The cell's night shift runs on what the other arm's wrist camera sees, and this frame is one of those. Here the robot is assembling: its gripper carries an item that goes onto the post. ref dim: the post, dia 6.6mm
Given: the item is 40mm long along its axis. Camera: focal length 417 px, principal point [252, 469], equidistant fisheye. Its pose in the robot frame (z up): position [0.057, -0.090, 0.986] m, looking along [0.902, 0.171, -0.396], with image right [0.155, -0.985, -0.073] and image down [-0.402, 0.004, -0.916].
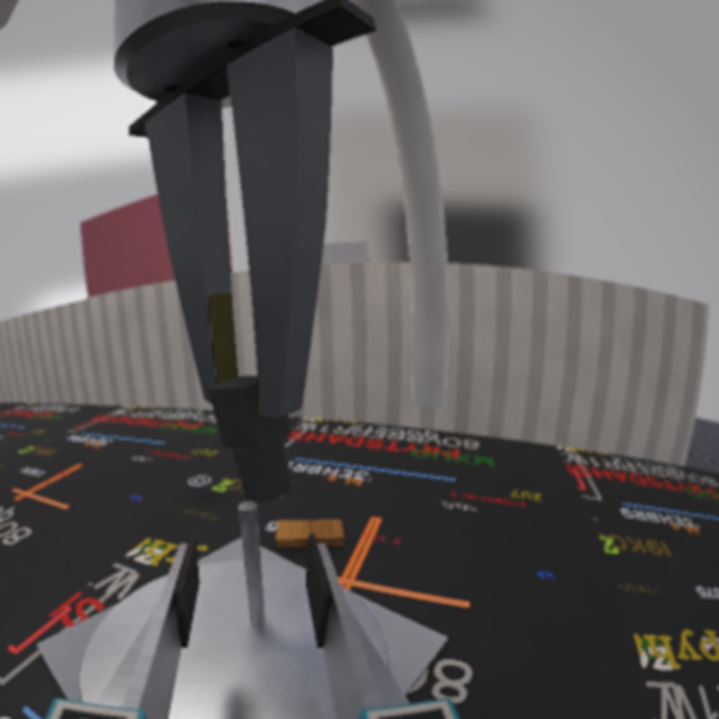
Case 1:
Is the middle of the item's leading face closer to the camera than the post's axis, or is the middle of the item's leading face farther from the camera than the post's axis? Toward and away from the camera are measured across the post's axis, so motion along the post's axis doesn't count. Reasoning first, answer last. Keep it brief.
Bottom at [268, 489], post at [247, 506]
Gap along the axis ≈ 4.5 mm
Pushed straight on, it lands at [269, 500]
Its miss has a component of 3.6 px farther from the camera
Scale that way ≈ 1.31 px/mm
Offset = 3.6 / 1.31 = 2.7 mm
Final answer: Farther
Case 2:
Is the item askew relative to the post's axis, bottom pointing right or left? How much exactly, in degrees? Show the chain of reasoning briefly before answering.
Bottom at [268, 489]
30 mm back along its center line: [249, 409]
If it were straight, that would be at [263, 407]
The difference has a component of 14.2 px left
At about 3.03 px/mm, that's 14.2 / 3.03 = 4.7 mm
Its rear end leans asin(4.7 / 30) = 9° that way, so its bottom points right
Final answer: Right, 9°
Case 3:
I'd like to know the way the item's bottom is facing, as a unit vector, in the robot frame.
[0.01, -0.16, -0.99]
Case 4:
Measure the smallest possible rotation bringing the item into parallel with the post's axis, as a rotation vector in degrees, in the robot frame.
[9, 0, 0]
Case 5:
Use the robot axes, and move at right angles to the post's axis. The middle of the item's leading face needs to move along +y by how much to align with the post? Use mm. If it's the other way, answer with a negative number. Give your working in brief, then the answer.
Move right ≈ -7.9 mm, along [0.18, -0.98, 0.00]
Move farther from the camera ≈ -2.8 mm, along [0.98, 0.18, 0.00]
y: -7.9 × -0.98 + -2.8 × 0.18 = 7.2 mm
Final answer: 7.2
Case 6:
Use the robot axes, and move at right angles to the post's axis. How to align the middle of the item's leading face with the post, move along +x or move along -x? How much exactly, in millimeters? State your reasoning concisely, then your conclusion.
Move right ≈ -7.9 mm, along [0.18, -0.98, 0.00]
Move farther from the camera ≈ -2.8 mm, along [0.98, 0.18, 0.00]
x: -7.9 × 0.18 + -2.8 × 0.98 = -4.2 mm
Final answer: -x, 4.2 mm
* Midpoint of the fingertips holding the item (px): [249, 407]
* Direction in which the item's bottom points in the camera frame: [0.23, 0.90, 0.37]
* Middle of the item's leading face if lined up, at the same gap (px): [246, 494]
